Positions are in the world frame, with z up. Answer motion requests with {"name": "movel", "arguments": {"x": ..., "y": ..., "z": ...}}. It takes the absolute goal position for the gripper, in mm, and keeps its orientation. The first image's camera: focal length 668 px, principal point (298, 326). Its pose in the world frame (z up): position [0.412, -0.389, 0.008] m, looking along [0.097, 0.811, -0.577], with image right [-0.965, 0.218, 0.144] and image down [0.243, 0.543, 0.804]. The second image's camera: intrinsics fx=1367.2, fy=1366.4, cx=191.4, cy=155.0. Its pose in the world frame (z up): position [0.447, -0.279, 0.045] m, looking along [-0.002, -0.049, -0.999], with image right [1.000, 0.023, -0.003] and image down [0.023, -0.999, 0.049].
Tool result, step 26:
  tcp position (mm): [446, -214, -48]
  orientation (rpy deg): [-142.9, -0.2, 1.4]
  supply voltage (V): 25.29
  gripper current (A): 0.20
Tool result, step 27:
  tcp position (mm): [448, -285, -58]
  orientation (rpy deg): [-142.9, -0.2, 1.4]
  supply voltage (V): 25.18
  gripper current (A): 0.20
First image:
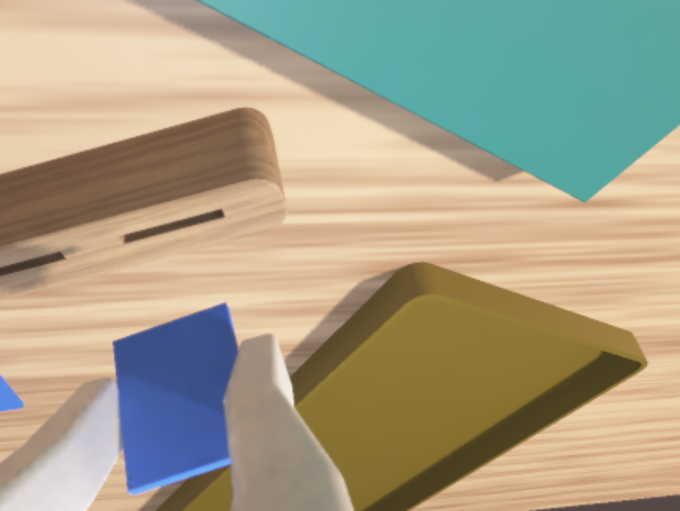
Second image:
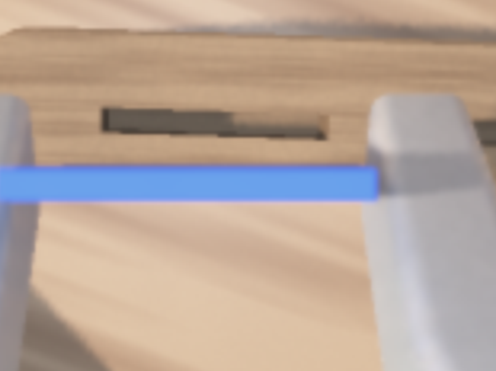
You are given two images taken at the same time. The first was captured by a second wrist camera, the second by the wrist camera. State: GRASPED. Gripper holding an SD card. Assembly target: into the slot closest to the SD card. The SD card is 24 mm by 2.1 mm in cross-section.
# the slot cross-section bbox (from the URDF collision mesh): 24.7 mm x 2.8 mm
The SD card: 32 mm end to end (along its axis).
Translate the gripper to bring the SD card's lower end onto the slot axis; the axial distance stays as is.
{"name": "movel", "arguments": {"x": 448, "y": -281, "z": -58}}
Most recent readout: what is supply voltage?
25.18 V
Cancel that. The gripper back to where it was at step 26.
{"name": "movel", "arguments": {"x": 446, "y": -214, "z": -48}}
